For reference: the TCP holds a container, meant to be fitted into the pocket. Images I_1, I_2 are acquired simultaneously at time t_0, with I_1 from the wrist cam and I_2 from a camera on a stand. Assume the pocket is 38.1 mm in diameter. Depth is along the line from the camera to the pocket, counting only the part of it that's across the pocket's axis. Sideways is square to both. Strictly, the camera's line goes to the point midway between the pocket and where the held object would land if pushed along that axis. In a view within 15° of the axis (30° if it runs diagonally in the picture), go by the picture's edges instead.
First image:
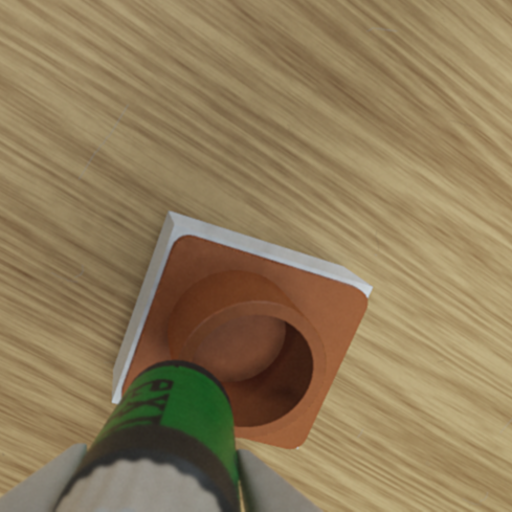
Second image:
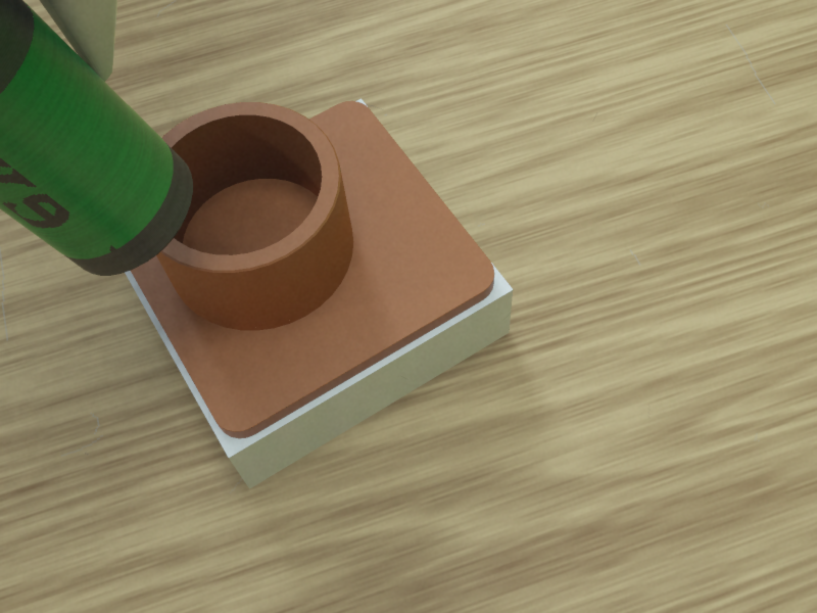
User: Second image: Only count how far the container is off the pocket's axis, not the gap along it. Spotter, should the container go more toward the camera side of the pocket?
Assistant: No
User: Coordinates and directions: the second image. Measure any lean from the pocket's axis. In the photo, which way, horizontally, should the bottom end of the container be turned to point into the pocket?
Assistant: Left
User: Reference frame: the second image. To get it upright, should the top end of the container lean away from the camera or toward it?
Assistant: toward
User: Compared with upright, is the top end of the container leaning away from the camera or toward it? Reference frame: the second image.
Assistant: away
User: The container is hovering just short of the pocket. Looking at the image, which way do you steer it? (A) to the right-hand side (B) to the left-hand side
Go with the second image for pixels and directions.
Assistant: A
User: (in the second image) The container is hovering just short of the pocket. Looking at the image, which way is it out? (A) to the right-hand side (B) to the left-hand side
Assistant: B
